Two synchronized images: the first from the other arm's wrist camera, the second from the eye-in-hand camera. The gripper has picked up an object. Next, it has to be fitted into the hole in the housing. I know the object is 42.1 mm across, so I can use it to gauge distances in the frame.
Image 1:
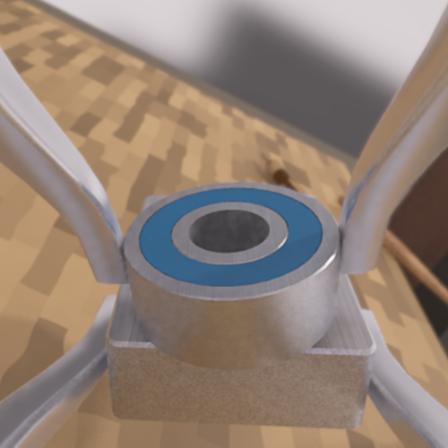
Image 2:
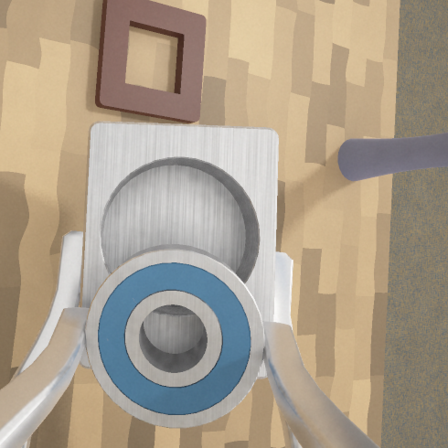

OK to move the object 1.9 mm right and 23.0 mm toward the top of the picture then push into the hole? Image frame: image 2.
Not yet. Swing the object's back end 5 degrees right and 3 degrees toward the top of the picture, pivoting on its leading end. Then make that move, and guide it straight in.
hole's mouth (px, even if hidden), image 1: (233, 247)
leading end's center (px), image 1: (233, 293)
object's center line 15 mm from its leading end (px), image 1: (229, 234)
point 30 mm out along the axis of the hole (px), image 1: (237, 134)
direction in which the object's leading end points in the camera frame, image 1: [0.11, 0.87, 0.47]
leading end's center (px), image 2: (173, 323)
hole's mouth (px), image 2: (179, 236)
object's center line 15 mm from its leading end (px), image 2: (172, 337)
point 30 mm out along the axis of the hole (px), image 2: (192, 237)
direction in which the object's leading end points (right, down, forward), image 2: [0.13, 0.02, 0.99]
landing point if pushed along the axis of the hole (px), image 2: (172, 321)
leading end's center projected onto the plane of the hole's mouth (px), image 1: (232, 302)
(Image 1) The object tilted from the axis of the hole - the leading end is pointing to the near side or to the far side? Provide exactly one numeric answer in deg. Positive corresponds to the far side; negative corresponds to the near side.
3
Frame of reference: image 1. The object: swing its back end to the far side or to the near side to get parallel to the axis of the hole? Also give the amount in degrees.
far side, 3 degrees
